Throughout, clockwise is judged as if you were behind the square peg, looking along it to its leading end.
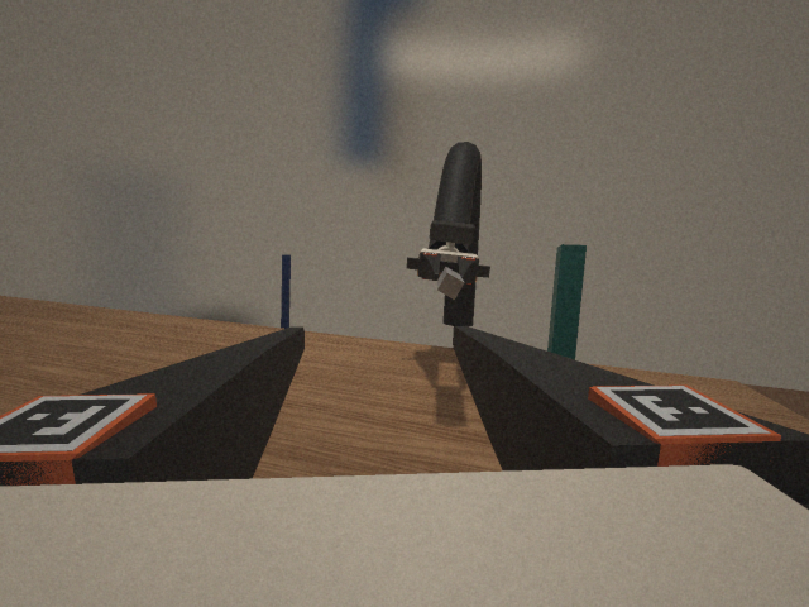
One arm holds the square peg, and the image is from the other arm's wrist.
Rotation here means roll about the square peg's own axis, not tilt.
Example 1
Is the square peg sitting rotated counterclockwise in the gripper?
Yes

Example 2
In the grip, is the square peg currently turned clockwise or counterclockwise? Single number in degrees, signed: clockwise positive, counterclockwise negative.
-23
